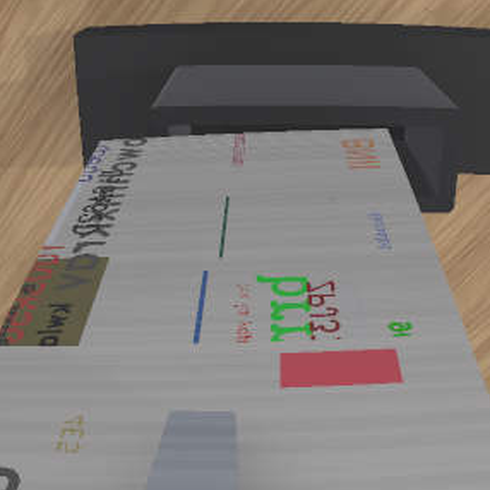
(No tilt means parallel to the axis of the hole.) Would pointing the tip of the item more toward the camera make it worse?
Yes
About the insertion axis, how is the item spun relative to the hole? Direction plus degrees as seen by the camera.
CCW 2°
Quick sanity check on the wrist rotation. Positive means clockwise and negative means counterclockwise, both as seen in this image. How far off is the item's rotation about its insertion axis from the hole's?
-2°
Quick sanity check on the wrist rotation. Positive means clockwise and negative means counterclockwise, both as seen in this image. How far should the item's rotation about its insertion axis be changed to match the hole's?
2°
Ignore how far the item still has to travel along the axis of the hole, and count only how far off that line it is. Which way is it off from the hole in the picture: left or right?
Left
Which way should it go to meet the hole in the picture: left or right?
Right
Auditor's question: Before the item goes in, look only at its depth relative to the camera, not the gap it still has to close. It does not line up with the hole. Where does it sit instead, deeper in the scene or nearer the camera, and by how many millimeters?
Nearer the camera, 1.9 mm
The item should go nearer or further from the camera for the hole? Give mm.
Further, 1.9 mm.
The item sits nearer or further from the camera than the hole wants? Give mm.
Nearer, 1.9 mm.
